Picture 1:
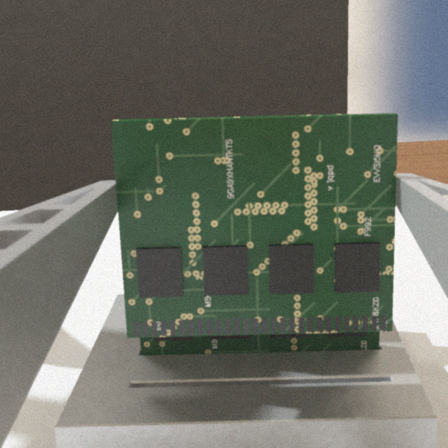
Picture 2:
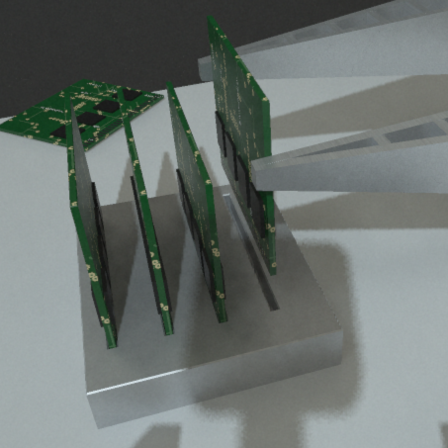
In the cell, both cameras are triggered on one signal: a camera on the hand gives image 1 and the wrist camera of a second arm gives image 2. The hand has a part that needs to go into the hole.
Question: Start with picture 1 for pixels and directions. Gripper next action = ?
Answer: It's lined up and straight, so push it straight in.
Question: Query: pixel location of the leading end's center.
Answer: (259, 333)
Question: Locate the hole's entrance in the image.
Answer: (261, 381)
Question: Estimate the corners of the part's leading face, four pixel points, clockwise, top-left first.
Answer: (132, 334), (386, 328), (388, 331), (131, 338)
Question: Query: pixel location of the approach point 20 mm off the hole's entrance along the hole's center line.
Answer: (259, 298)
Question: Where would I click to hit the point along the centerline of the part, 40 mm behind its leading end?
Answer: (255, 155)
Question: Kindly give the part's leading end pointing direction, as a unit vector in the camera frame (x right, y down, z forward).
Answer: [0.02, 0.97, 0.23]
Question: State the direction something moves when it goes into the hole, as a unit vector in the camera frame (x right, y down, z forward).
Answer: [0.02, 0.97, 0.23]
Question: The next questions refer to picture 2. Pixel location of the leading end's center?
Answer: (245, 213)
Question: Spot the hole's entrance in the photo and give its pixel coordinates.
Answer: (247, 245)
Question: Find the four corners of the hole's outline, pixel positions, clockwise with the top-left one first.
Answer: (223, 195), (229, 194), (278, 307), (270, 309)
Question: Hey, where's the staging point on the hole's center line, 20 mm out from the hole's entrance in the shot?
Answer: (244, 189)
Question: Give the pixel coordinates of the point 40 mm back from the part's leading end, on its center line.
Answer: (235, 83)
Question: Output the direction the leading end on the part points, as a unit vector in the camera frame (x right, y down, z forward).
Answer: [-0.02, 0.79, 0.61]
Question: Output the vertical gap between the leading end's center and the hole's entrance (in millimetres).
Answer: 11.7 mm
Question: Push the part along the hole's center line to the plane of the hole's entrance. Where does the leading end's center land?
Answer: (247, 245)
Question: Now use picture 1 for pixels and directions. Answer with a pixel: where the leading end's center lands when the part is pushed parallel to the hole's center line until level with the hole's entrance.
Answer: (261, 381)
